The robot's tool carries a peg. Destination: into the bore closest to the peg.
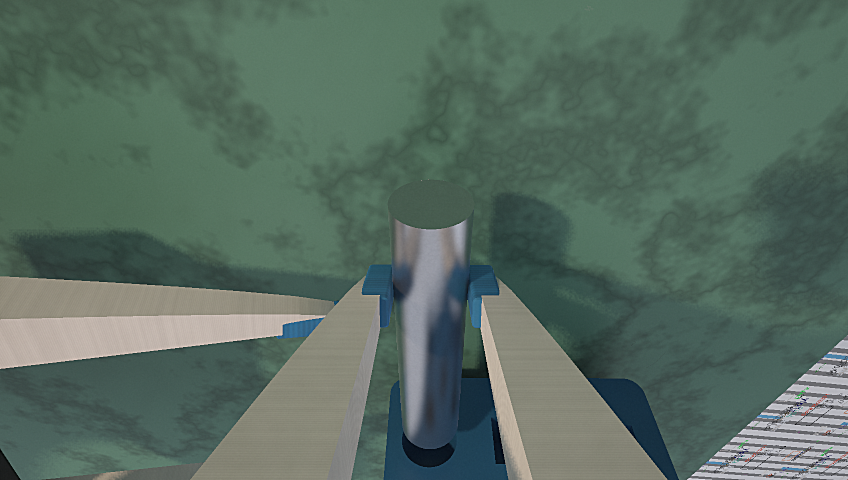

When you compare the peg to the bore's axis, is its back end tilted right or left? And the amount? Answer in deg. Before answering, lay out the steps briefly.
Tip at (430, 421)
50 mm back along its center line: (430, 342)
If it were straight, that would be at (430, 343)
The difference has a component of 0.0 px right
At about 2.98 px/mm, that's 0.0 / 2.98 = 0.0 mm
Its back end leans asin(0.0 / 50) = 0° that way
Final answer: 0°
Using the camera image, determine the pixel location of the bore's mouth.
(429, 439)
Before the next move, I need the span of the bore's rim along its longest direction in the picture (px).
55
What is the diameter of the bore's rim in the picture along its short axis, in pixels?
53
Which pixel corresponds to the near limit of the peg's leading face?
(429, 449)
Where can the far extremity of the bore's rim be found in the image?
(429, 413)
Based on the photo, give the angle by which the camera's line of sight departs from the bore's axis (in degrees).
27
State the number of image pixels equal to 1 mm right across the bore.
2.4
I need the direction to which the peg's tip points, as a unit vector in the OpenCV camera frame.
[-0.01, 0.78, 0.62]
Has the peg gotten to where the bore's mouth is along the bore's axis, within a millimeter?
No
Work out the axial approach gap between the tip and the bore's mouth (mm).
14.3
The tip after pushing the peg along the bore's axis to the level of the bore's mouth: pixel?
(429, 439)
